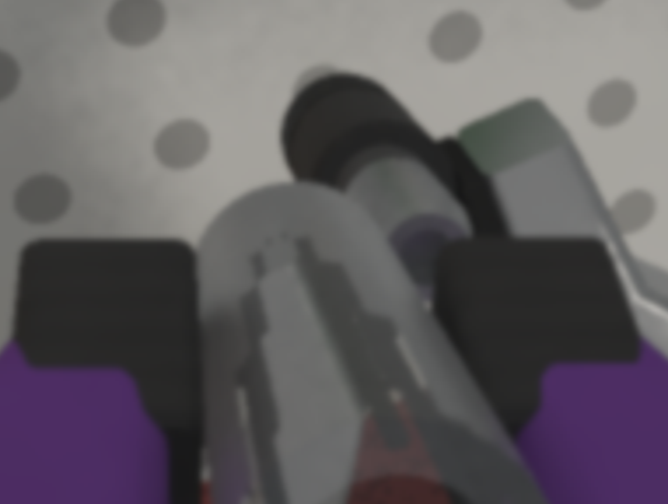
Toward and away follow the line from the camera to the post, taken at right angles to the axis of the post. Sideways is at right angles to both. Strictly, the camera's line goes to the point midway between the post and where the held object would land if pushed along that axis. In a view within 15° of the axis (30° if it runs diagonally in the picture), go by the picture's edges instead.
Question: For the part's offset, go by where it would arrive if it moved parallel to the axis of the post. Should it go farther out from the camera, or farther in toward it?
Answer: Farther out from the camera, 6 mm.
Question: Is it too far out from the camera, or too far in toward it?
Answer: Too far in toward the camera, 6 mm.
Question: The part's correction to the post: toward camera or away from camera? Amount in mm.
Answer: Away from camera, 6 mm.
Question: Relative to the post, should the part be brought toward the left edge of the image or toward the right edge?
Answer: It should be brought toward the right edge.
